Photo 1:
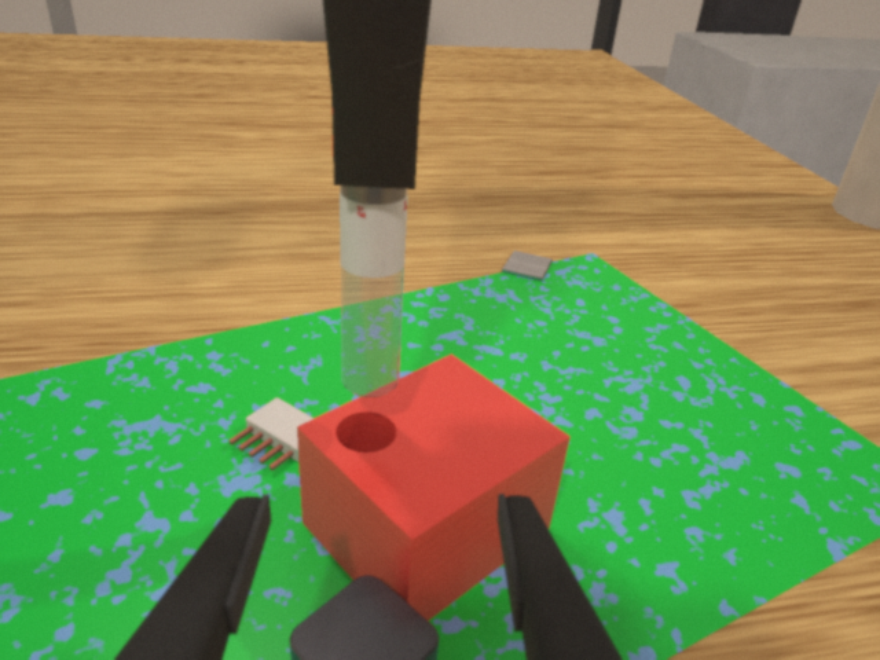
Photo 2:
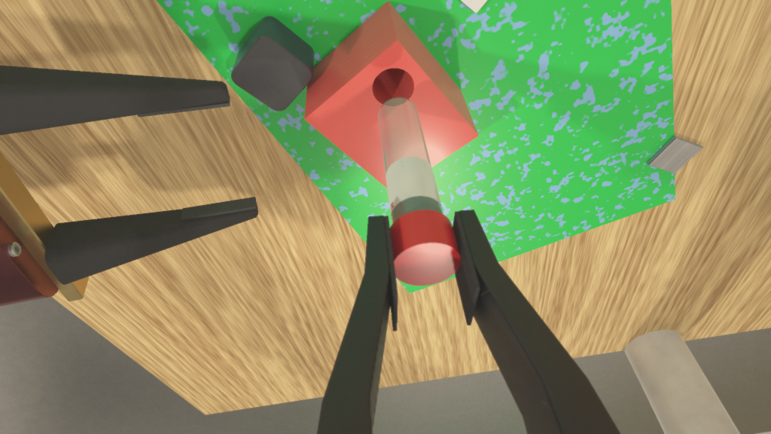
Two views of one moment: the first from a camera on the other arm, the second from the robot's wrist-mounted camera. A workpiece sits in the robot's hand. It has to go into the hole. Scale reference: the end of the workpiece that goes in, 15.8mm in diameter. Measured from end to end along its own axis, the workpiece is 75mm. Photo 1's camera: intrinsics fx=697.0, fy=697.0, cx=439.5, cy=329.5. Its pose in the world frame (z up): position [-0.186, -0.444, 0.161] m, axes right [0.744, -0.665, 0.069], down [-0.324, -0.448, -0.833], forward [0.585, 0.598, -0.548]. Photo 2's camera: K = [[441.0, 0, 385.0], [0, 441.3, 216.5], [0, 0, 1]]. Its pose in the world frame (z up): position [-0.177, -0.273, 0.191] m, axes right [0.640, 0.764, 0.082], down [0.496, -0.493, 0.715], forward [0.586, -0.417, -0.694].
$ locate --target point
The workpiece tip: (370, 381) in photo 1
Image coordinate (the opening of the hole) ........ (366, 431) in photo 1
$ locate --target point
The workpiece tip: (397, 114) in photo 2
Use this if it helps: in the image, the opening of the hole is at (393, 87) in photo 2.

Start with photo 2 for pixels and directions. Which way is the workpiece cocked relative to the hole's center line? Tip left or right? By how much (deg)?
0.3° left
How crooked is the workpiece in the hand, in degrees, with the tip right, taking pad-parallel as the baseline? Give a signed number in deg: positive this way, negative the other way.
-0.3
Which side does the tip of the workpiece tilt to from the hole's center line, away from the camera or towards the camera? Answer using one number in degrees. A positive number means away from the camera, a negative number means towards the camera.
0.0
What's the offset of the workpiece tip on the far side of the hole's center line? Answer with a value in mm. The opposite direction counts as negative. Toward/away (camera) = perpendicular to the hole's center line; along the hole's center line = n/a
0.9
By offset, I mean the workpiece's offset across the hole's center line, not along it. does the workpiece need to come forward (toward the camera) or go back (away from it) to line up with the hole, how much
forward, 0.9 mm
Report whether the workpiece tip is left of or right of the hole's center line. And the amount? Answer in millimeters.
0.2 mm left
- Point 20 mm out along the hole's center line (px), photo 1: (367, 376)
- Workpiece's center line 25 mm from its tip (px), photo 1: (371, 304)
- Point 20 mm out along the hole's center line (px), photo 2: (398, 114)
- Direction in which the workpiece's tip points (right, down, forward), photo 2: [-0.09, -0.71, 0.69]
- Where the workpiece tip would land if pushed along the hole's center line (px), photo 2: (393, 89)
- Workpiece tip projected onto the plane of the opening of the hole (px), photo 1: (369, 431)
